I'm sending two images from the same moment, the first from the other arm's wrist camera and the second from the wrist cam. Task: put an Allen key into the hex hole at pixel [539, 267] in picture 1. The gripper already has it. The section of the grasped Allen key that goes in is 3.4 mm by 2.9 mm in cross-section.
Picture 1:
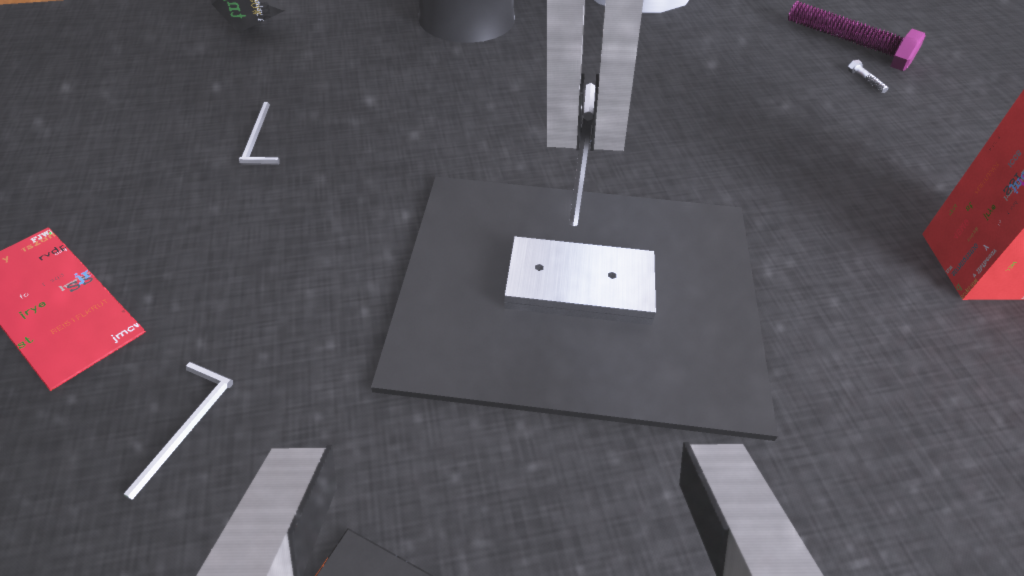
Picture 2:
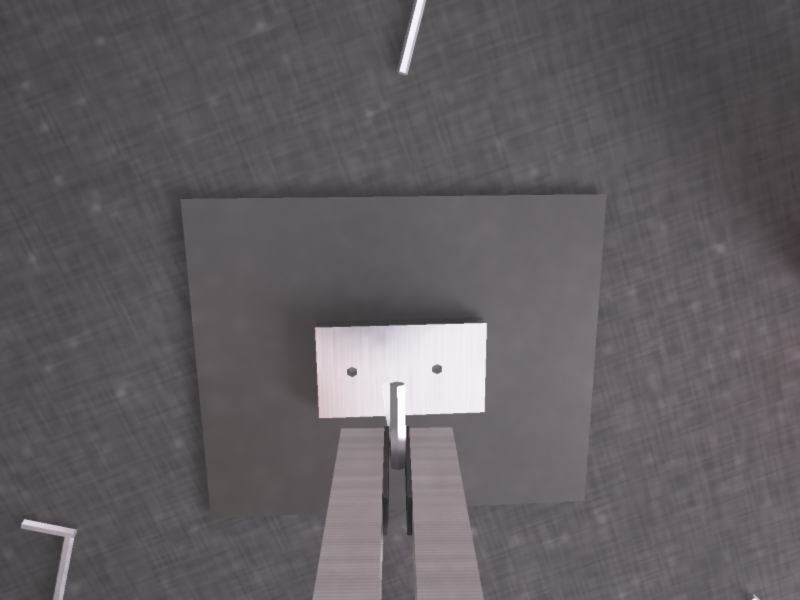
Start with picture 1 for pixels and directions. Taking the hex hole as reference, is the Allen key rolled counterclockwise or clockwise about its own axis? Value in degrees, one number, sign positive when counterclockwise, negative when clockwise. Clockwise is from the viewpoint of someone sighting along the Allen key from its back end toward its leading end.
0
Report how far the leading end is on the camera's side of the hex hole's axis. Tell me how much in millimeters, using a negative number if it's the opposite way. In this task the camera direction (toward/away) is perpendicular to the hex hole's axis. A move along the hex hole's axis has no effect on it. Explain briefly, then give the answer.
Picture 1: leading end at (573, 223), hex hole at (539, 267)
Picture 2: leading end at (387, 387), hex hole at (352, 371)
Let g be the gap along the axis, d the offset away from picture 1's camera, and s the offset to the right in picture 1
s ≈ 10.7 mm
In picture 1 it looks 16.8 mm out along the axis: 0.68 g + 0.73 d - 0.02 s = 16.8
In picture 2 it looks 3.9 mm out along the axis: 0.34 g - 0.94 d - 0.08 s = 3.9
Solving: g = 21.9 mm, d = 2.9 mm
Final answer: -2.9
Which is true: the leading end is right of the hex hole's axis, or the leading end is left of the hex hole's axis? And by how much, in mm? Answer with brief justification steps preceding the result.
Leading end at (573, 223), hex hole at (539, 267)
Gap along the axis ≈ 22.0 mm
Pushed straight in, it lands at (567, 264)
Its miss has a component of 28.0 px right
Scale that way ≈ 2.61 px/mm
Offset = 28.0 / 2.61 = 10.7 mm
Final answer: right, 10.7 mm
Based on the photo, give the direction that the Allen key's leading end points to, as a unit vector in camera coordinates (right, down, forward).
[-0.04, 0.69, 0.72]
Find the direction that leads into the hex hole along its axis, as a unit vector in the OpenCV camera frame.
[-0.03, 0.65, 0.76]
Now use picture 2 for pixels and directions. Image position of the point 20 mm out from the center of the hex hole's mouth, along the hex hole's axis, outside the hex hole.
(350, 395)
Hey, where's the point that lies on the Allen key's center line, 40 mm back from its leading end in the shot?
(396, 447)
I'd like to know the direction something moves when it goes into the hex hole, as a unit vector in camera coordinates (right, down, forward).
[-0.07, -0.21, 0.97]
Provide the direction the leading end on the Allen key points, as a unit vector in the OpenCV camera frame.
[-0.07, -0.16, 0.98]
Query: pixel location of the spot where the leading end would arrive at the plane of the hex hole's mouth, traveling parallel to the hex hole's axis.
(384, 362)
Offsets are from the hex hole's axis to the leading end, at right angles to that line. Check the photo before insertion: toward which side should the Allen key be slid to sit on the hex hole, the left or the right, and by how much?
The left, 10.8 mm
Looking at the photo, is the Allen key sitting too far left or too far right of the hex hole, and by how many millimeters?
Too far right, 10.8 mm
